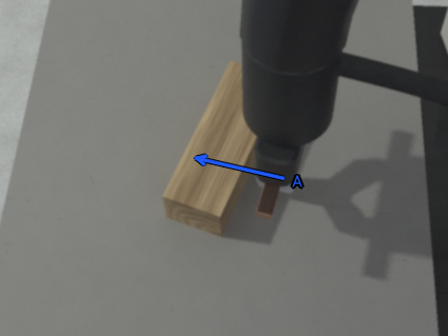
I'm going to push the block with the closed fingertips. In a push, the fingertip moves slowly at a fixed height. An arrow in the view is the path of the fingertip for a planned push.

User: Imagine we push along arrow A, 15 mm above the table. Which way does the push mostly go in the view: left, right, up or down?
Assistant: left

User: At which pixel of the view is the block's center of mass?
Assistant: (226, 145)

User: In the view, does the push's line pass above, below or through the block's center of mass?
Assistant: Below it

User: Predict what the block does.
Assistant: It slides, and turns clockwise by about 30° (seen from above).
